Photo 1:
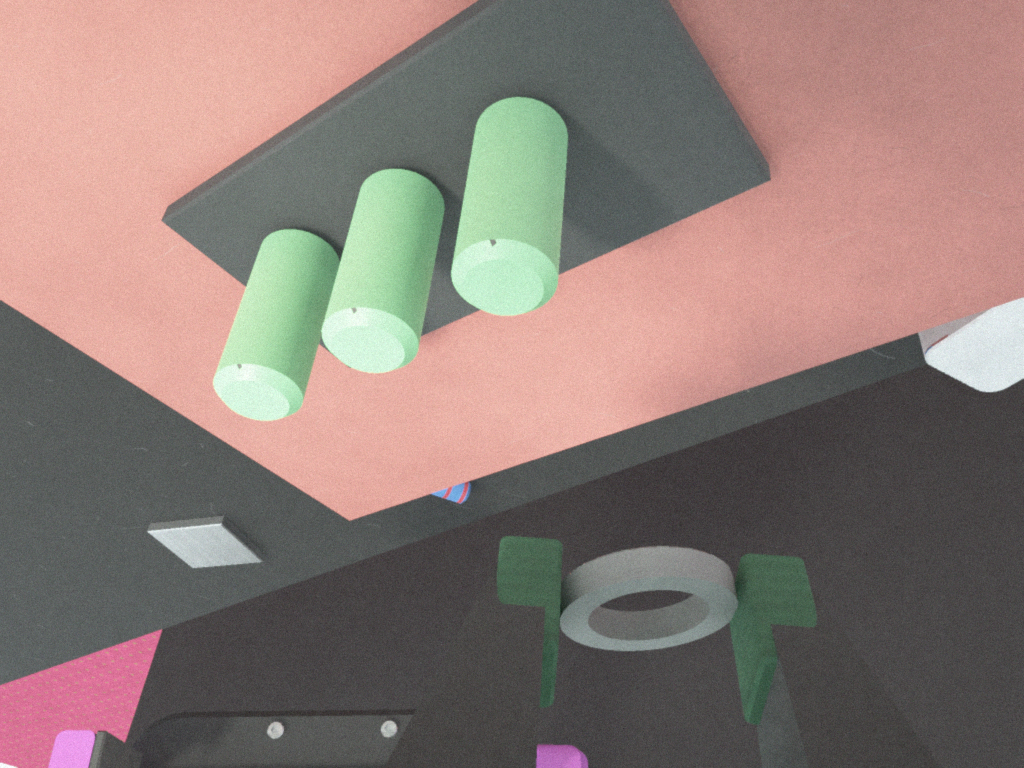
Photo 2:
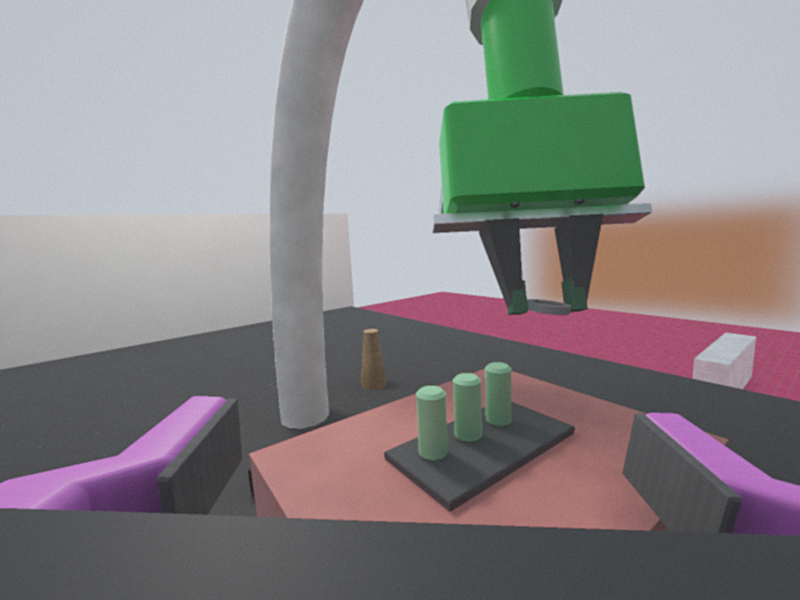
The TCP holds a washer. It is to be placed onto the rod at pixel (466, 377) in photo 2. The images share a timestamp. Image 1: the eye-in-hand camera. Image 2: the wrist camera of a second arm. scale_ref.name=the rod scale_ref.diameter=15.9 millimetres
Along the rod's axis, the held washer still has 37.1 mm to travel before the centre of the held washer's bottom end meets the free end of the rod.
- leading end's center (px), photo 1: (644, 586)
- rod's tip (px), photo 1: (368, 349)
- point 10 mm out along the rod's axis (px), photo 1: (356, 399)
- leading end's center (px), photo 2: (546, 310)
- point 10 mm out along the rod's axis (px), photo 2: (466, 360)
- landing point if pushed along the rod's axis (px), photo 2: (545, 374)
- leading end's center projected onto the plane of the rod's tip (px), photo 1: (642, 374)
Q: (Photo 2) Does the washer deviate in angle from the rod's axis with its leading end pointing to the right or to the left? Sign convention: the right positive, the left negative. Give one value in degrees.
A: -7
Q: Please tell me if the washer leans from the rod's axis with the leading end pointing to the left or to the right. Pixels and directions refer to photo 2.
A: left
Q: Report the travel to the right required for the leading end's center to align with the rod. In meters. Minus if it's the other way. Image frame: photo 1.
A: -0.0444
